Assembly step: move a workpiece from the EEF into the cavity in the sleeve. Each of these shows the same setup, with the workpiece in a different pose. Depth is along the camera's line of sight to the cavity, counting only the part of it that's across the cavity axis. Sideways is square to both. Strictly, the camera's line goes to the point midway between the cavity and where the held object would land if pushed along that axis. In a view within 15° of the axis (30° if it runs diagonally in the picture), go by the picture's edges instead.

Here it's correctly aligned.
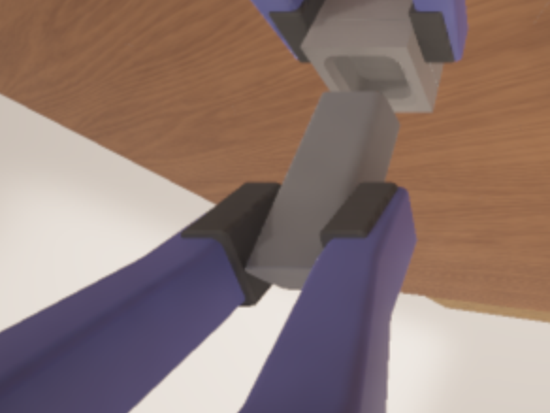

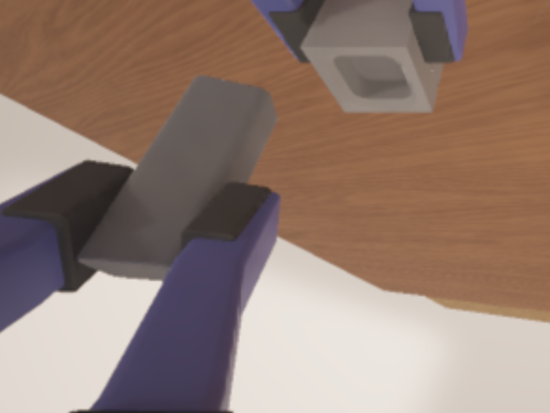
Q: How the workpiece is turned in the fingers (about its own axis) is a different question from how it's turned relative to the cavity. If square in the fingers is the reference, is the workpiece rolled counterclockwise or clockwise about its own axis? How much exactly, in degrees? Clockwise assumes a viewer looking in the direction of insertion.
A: 0.0 deg

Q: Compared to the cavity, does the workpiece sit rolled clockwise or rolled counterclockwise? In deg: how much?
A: 21.7 deg clockwise

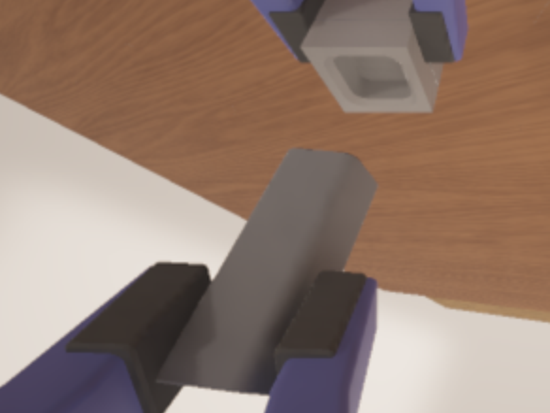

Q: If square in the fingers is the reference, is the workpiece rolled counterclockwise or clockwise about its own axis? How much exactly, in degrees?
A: 12.4 deg counterclockwise

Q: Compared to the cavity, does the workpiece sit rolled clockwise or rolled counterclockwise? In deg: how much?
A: 0.4 deg counterclockwise

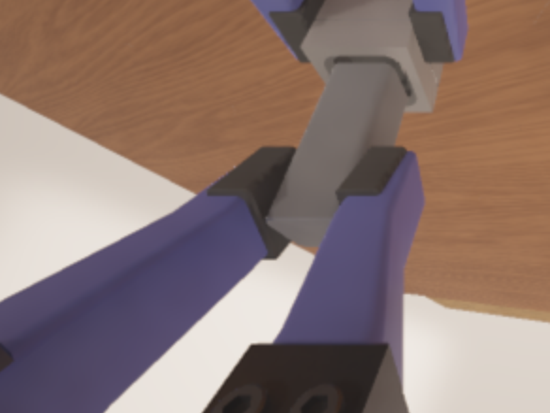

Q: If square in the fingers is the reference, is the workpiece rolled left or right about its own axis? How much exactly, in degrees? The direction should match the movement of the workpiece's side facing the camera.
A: 0.0 deg

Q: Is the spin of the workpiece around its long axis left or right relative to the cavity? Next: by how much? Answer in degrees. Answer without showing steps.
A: 0.0 deg

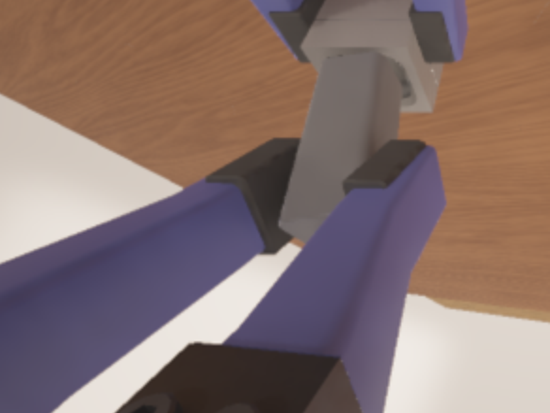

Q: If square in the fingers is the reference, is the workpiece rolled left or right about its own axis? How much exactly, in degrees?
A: 3.5 deg right

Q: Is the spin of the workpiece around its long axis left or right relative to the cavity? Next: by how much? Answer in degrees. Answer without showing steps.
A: 3.1 deg left

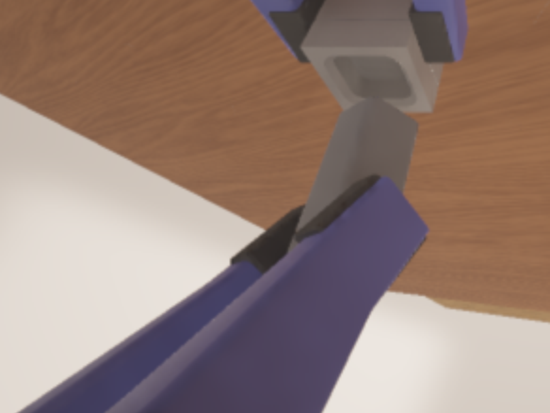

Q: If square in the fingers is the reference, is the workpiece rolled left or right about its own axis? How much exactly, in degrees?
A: 0.0 deg

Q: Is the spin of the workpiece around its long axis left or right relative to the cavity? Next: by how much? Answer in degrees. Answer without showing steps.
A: 33.3 deg left

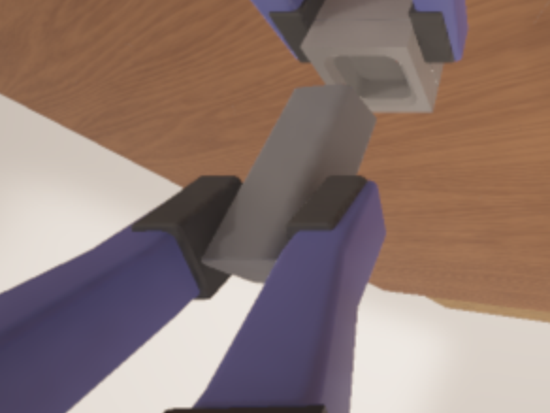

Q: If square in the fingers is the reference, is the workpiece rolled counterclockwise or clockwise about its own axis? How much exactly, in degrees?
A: 11.0 deg counterclockwise

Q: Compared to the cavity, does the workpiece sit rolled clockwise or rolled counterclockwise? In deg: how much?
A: 8.4 deg counterclockwise

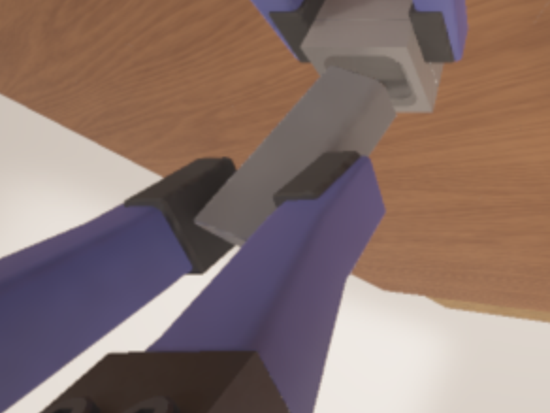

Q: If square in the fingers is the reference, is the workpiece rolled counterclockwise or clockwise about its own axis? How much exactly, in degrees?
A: 10.3 deg clockwise

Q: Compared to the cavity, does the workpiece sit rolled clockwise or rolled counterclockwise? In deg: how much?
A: 5.3 deg clockwise
